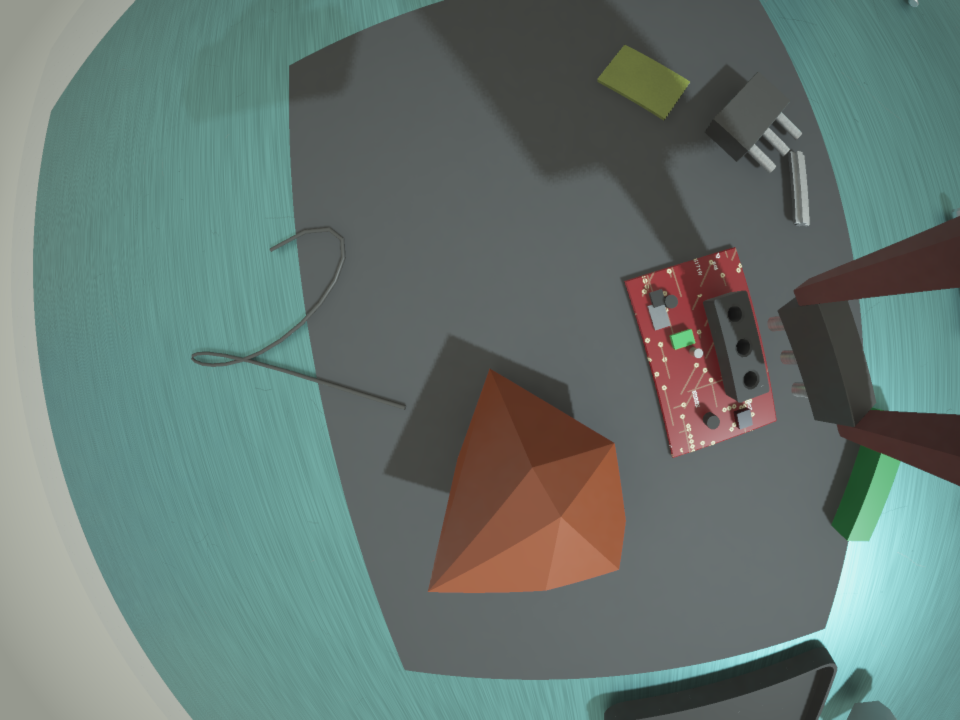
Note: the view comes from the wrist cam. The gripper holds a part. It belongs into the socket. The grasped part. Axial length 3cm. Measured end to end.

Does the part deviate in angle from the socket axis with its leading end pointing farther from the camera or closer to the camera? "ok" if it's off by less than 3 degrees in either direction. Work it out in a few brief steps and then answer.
If it were straight, the part would be seen about 30° from end-on
It's seen about 43° from end-on
Its back end leans 43 - 30 = 13° farther from the camera, so its leading end points closer to the camera
=> Closer

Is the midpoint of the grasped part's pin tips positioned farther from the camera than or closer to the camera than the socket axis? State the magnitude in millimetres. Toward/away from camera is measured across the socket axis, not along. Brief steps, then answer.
Leading end at (785, 357), socket at (744, 347)
Gap along the axis ≈ 13.0 mm
Pushed straight in, it lands at (768, 353)
Its miss has a component of 25.3 px farther from the camera
Scale that way ≈ 2.37 px/mm
Offset = 25.3 / 2.37 = 10.7 mm
=> Farther, 10.7 mm

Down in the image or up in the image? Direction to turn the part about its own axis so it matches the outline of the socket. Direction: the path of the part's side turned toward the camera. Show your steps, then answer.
Across its leading end, its midline runs from (770, 318) to (797, 394)
Matched to the socket, that would run from (774, 315) to (793, 397)
So it's rolled about 10° down in the image
=> Up

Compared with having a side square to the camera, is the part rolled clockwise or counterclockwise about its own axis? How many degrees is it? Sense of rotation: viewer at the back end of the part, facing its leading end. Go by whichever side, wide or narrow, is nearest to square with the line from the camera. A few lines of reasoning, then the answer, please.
Across its leading end, its midline runs from (770, 318) to (797, 394)
Square to the camera, that would run from (783, 313) to (784, 400)
So it's rolled about 28° counterclockwise
=> Counterclockwise, 28 degrees

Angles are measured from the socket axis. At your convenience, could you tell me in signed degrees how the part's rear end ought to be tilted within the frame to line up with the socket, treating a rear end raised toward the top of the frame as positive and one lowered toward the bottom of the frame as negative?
-8°

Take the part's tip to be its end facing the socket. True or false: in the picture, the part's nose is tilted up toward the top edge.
False

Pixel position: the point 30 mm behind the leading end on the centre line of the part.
(851, 356)

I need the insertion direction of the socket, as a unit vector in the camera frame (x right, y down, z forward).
[0.23, -0.11, 0.97]

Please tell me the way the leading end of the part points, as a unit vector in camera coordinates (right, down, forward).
[0.00, 0.00, 1.00]

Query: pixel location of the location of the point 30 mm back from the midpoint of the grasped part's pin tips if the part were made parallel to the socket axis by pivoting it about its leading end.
(834, 369)
